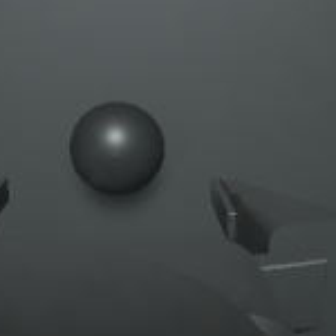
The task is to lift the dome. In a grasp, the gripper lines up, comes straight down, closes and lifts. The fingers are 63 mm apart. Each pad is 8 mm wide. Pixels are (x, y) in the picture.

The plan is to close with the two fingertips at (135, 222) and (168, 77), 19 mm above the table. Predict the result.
The fingers miss it, and close on air.
